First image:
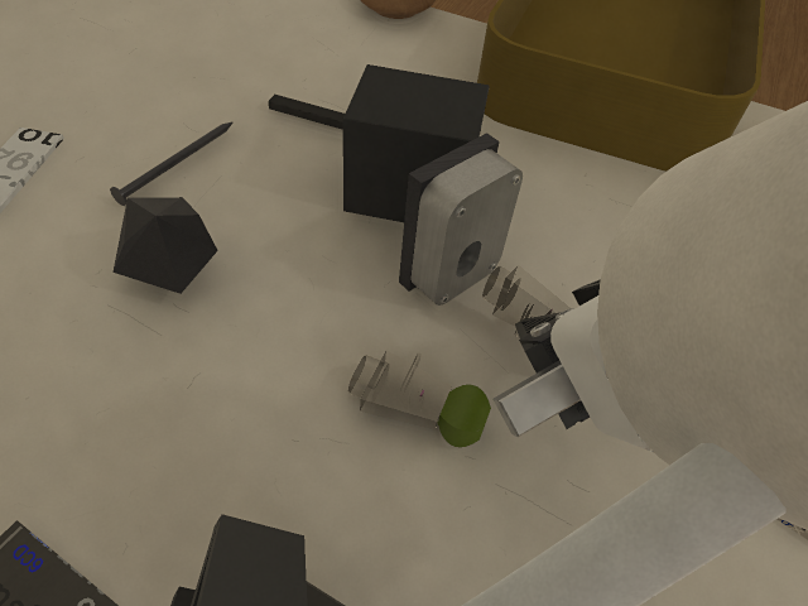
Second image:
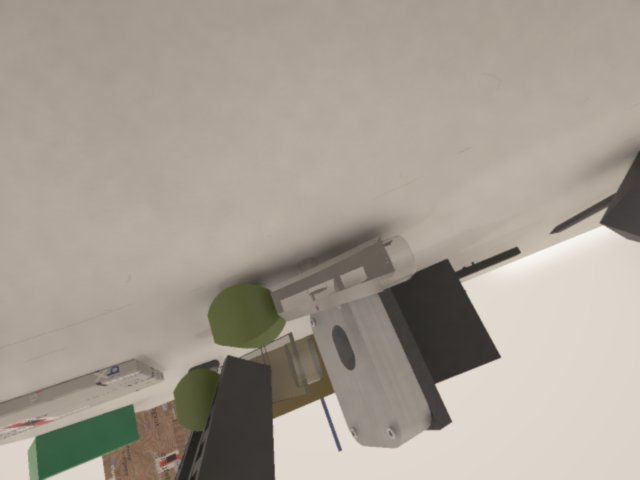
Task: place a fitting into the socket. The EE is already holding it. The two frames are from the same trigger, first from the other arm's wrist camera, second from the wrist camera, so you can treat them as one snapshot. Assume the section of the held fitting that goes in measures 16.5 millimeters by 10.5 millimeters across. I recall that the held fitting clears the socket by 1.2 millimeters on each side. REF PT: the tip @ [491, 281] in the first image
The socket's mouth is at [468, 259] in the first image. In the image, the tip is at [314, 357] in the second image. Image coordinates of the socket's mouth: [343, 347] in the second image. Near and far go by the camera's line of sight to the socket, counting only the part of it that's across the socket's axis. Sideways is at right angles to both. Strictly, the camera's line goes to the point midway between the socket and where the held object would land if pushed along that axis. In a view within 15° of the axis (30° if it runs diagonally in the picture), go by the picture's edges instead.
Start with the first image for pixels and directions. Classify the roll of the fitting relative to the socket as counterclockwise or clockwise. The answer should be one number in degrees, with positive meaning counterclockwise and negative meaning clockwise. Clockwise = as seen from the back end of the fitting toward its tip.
-3
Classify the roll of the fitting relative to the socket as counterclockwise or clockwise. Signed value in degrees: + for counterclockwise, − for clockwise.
-3
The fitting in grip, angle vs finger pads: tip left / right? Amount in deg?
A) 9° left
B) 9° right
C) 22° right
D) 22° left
D
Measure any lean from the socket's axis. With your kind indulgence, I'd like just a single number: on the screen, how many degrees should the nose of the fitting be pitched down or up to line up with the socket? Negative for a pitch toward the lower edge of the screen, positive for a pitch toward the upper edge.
+7°
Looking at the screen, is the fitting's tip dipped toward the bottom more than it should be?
Yes
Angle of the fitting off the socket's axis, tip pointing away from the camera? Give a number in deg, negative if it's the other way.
-7
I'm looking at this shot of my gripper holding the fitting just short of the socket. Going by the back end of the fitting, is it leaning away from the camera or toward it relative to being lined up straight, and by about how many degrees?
Away from the camera, 7°
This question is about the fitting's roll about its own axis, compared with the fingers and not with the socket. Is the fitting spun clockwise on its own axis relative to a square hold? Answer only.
Yes
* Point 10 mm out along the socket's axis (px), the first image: [486, 274]
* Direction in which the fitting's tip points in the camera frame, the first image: [-0.77, -0.54, 0.33]
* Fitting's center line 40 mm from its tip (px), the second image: [207, 396]
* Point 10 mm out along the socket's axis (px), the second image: [322, 355]
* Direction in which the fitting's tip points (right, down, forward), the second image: [0.91, -0.22, 0.35]
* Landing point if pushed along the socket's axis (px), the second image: [343, 345]
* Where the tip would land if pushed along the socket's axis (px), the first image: [466, 261]
